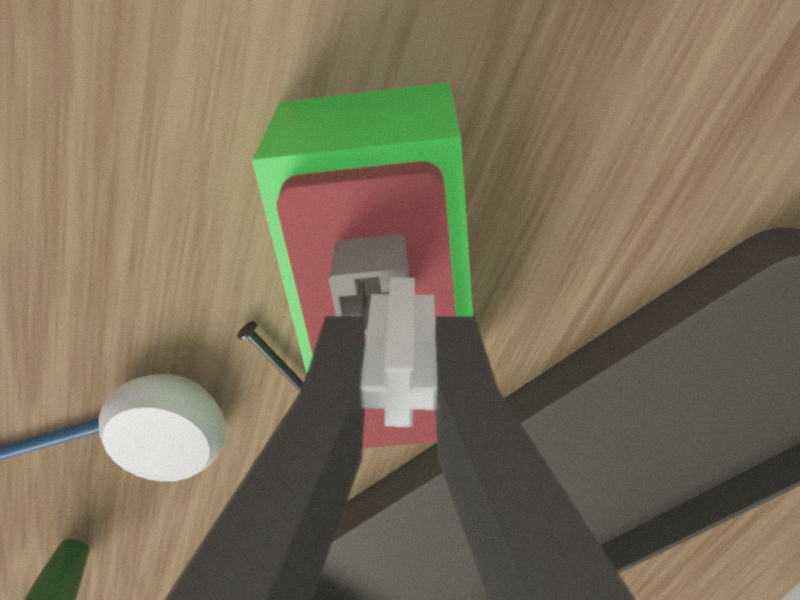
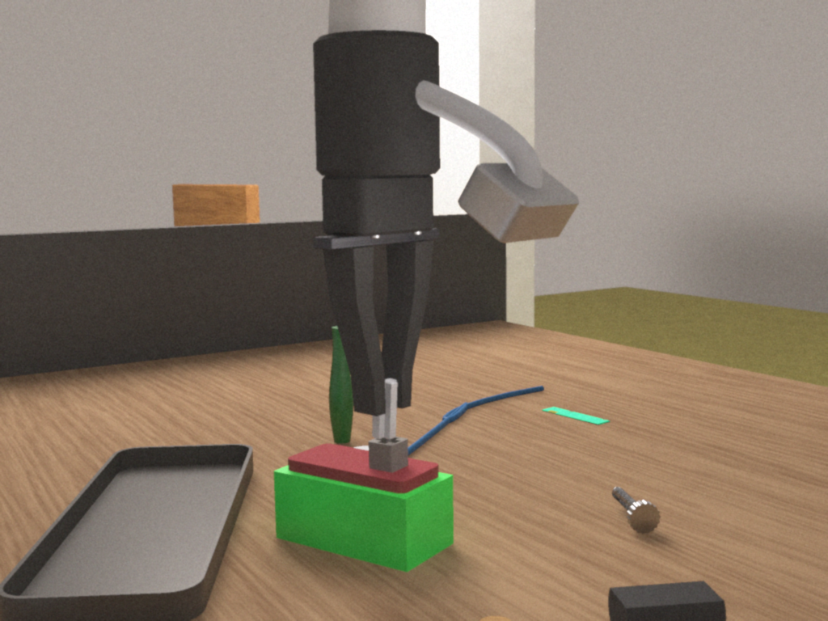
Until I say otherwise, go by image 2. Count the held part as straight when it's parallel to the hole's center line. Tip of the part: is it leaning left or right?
Left.

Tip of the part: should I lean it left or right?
Right.

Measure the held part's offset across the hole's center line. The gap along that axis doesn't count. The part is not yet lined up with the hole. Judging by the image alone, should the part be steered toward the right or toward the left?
Toward the right

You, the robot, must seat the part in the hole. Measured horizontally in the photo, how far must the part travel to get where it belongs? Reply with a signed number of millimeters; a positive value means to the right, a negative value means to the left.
+2.4 mm

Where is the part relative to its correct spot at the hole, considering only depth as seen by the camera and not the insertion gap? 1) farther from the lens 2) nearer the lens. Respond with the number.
2
